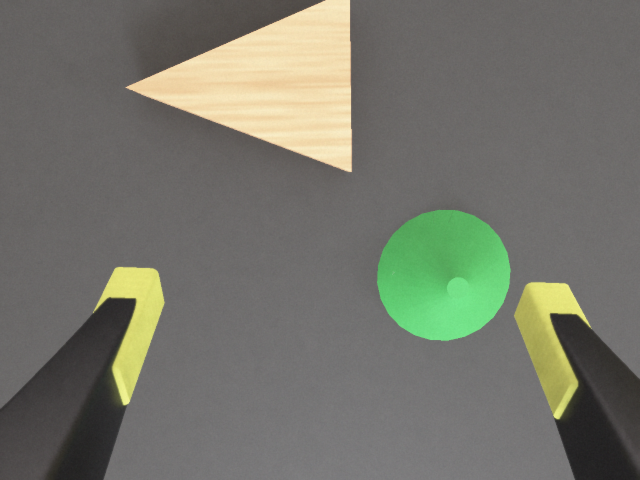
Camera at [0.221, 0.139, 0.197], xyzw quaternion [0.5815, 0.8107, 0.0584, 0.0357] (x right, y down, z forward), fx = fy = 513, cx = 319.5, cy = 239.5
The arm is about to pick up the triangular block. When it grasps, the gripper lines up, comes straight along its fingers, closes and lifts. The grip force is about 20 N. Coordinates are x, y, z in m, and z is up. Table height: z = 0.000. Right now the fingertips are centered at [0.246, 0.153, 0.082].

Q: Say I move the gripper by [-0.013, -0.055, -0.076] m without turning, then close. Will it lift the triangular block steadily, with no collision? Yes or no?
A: No
